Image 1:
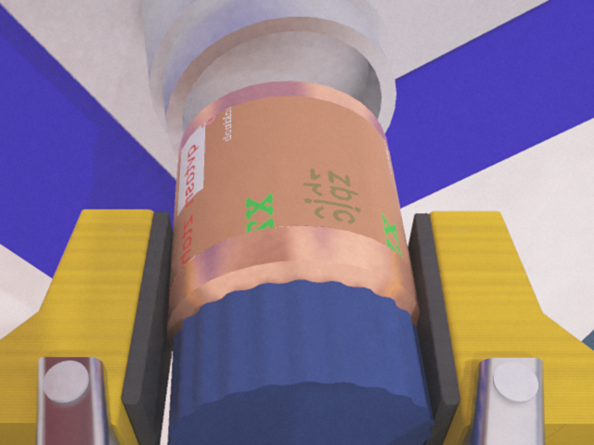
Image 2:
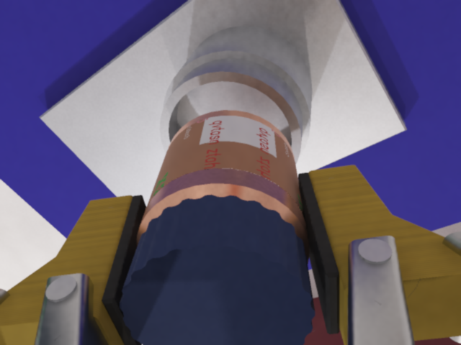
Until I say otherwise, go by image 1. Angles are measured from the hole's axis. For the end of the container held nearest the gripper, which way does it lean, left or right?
left
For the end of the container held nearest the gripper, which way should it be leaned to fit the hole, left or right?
right
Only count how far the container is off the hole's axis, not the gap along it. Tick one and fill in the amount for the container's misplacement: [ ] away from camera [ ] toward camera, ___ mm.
Toward camera, 2.0 mm
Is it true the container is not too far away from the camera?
Yes
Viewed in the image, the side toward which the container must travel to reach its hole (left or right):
Right
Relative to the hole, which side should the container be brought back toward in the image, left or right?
Right
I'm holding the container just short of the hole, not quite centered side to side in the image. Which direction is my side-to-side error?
Leftward.
